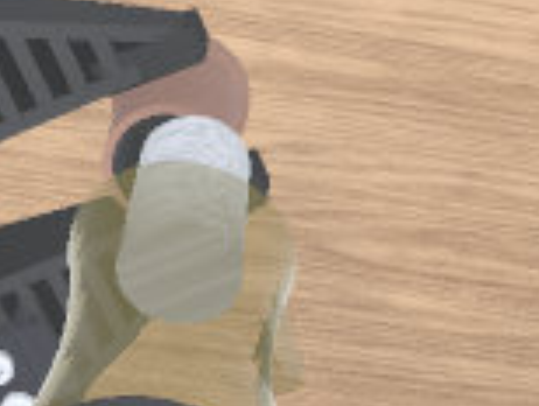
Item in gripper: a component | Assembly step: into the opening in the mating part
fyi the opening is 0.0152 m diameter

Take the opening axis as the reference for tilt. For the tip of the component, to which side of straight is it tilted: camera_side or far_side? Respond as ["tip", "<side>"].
["tip", "camera_side"]
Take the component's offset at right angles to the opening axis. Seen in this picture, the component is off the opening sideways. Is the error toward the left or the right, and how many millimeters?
Toward the right, 3.4 mm
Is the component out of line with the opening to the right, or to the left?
right
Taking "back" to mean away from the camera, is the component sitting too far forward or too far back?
too far forward
